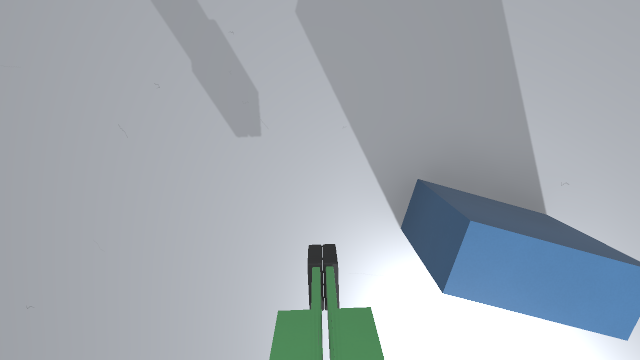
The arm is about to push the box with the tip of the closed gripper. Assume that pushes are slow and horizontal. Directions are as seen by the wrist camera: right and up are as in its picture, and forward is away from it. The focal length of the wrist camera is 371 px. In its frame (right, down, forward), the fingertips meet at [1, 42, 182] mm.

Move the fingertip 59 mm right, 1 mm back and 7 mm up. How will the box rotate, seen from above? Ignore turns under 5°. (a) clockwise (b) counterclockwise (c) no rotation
c

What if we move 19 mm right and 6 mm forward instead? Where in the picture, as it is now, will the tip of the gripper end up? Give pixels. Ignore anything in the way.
[360, 262]

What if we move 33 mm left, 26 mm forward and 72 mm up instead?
[263, 126]

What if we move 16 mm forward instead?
[322, 258]

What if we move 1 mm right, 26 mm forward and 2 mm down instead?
[324, 259]

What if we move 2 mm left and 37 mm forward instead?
[319, 251]

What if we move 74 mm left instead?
[172, 265]

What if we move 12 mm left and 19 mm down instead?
[297, 305]

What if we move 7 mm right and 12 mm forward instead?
[335, 260]
